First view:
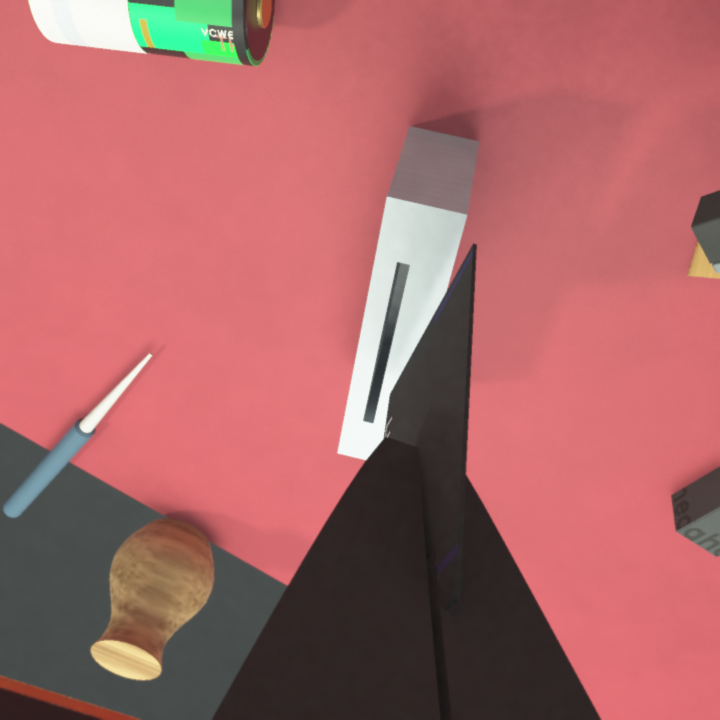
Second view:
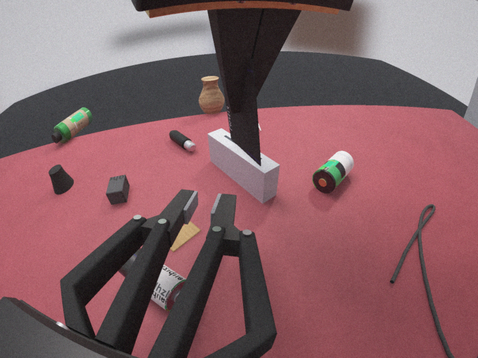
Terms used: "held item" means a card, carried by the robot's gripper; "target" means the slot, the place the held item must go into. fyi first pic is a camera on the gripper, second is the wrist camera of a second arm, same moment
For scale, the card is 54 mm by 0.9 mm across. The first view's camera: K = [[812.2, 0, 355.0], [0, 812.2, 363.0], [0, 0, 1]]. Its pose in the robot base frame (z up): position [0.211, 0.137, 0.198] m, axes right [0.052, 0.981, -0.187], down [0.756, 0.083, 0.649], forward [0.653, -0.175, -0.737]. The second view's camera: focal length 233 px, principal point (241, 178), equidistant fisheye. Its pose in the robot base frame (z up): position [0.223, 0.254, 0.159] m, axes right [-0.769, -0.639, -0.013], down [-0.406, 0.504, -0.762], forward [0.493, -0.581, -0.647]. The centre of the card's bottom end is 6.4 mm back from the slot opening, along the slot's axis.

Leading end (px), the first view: (429, 325)
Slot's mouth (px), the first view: (384, 350)
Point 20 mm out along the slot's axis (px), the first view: (371, 402)
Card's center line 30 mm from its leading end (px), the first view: (419, 419)
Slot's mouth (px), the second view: (241, 146)
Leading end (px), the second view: (244, 151)
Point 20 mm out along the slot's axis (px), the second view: (241, 128)
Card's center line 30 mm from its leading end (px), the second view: (241, 121)
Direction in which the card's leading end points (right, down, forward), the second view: [0.10, 0.76, 0.64]
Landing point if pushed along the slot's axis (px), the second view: (244, 157)
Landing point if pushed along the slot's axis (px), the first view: (432, 310)
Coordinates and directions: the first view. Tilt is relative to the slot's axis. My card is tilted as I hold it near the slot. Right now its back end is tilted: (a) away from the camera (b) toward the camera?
a
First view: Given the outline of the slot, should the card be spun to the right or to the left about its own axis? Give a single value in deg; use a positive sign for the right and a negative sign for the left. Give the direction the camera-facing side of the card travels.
-11
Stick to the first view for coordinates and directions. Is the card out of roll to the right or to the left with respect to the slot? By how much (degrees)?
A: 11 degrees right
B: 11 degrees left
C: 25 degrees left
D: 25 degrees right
A
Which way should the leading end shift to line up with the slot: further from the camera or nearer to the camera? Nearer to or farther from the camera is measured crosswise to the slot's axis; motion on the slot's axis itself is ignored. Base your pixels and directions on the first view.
Further
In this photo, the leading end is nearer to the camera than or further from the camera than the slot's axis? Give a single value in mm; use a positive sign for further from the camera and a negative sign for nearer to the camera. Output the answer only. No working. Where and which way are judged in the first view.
-16.3
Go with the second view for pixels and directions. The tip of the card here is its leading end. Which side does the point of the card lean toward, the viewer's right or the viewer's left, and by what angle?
The viewer's right, 5°
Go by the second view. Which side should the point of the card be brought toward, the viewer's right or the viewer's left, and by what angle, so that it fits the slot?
The viewer's left, 5°
